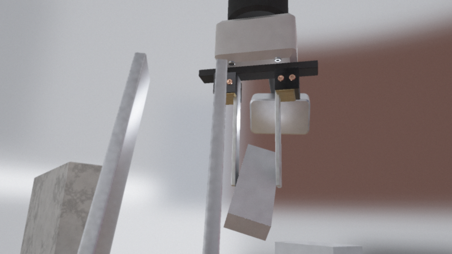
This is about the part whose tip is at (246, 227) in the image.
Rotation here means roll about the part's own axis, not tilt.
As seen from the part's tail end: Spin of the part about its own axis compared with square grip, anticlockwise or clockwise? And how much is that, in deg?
anticlockwise, 21°

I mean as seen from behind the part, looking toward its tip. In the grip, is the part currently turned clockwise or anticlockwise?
anticlockwise

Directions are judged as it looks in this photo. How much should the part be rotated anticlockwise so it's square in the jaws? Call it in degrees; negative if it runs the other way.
21
